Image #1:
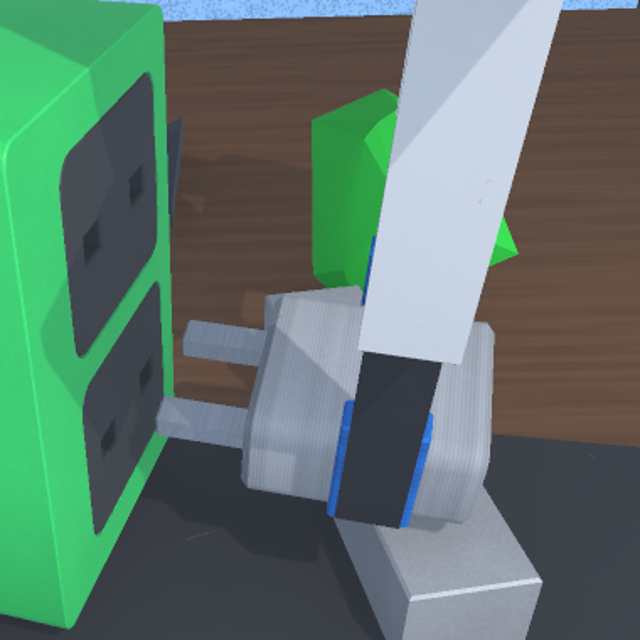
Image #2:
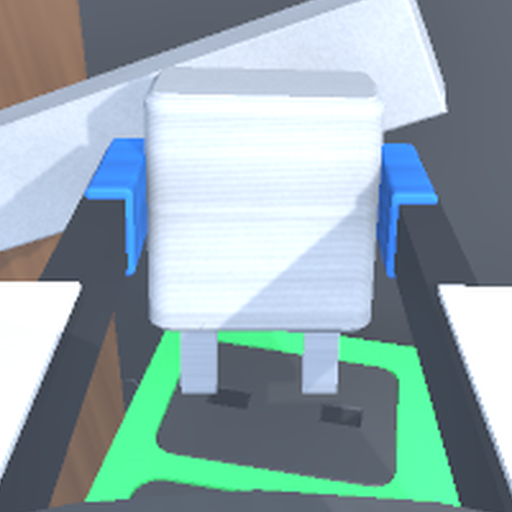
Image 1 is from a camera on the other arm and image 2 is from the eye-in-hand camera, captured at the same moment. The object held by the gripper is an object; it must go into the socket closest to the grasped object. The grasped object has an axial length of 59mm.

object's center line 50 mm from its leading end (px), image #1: (434, 414)
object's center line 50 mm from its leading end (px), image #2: (264, 131)
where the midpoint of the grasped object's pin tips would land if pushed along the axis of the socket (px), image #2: (256, 421)
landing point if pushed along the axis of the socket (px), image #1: (135, 368)
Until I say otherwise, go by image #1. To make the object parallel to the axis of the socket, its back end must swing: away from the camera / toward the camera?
toward
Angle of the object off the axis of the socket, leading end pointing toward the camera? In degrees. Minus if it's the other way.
5
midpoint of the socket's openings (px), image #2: (284, 405)
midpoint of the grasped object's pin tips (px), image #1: (172, 374)
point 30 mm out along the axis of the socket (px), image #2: (300, 271)
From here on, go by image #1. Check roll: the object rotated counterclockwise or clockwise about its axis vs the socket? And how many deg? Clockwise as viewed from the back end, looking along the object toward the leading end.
counterclockwise, 9°
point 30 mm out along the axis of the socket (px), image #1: (279, 431)
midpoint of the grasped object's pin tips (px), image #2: (259, 388)
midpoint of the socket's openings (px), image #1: (128, 406)
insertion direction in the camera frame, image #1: [-0.95, -0.17, 0.24]
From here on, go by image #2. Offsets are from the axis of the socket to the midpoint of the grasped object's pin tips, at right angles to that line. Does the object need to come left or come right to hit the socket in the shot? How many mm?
Right, 5.1 mm
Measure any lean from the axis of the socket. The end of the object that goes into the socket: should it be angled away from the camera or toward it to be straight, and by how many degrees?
Away from the camera, 3°
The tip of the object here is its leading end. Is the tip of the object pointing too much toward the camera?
Yes
